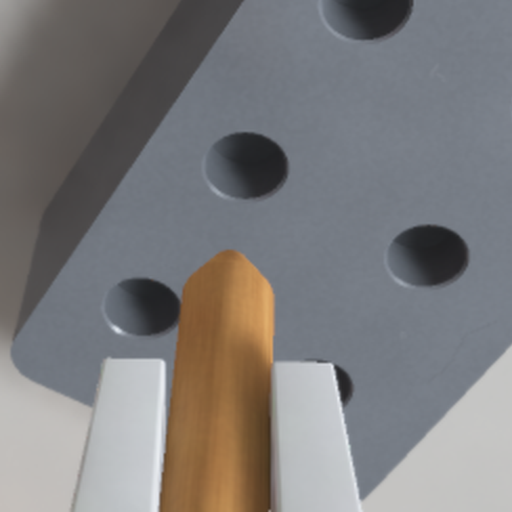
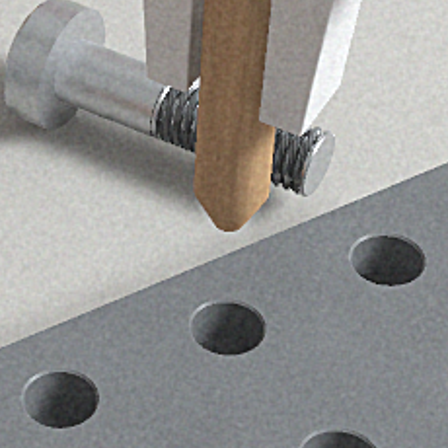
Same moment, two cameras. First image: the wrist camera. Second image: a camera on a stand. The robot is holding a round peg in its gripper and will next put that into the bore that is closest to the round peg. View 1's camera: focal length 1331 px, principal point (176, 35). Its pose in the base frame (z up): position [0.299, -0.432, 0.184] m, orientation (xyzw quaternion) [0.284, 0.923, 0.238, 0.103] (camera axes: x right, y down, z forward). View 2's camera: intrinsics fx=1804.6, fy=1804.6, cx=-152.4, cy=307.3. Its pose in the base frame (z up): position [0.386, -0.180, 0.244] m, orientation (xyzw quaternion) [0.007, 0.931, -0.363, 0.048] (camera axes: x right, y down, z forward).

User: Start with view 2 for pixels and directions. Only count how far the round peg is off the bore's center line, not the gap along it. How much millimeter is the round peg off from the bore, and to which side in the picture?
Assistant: 1 mm to the left

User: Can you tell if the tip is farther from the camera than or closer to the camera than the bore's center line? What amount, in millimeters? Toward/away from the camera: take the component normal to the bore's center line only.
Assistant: 1 mm farther

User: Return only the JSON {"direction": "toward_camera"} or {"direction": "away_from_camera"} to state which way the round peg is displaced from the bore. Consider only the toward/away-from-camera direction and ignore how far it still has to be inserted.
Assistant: {"direction": "away_from_camera"}

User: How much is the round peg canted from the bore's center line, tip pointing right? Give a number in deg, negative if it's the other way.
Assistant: +0.3

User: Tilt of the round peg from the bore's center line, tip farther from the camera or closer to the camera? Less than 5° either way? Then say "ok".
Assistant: ok

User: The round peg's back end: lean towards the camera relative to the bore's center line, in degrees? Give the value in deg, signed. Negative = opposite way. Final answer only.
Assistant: -2.1
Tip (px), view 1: (230, 264)
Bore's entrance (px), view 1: (245, 168)
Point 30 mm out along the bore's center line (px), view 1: (241, 336)
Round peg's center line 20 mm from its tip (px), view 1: (221, 391)
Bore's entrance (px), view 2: (227, 326)
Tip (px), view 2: (228, 221)
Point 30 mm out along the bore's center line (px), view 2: (240, 172)
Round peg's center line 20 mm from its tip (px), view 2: (237, 105)
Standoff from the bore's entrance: 20 mm
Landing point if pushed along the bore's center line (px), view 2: (220, 319)
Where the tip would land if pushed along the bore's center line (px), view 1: (233, 162)
